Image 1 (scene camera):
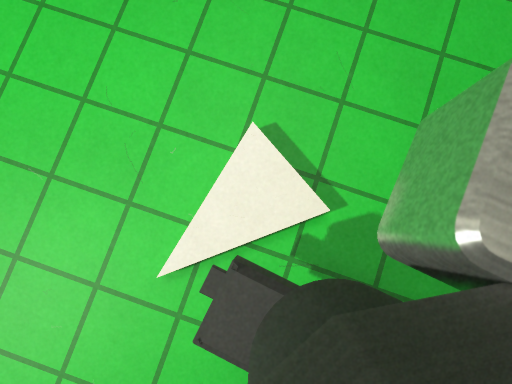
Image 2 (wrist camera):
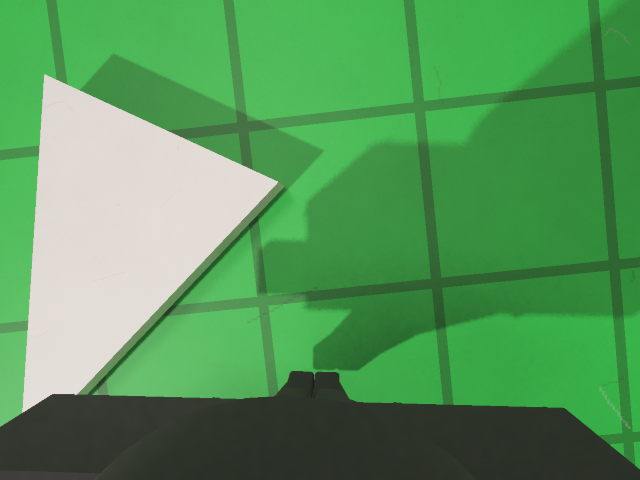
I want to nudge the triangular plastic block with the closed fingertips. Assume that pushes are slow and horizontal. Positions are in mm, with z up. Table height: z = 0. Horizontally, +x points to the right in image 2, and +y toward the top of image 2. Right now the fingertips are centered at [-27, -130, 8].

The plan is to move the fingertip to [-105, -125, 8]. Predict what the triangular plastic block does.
It slides, and turns clockwise by about 20° (seen from above).

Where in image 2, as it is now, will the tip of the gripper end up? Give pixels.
[51, 366]

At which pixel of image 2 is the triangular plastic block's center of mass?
[126, 238]
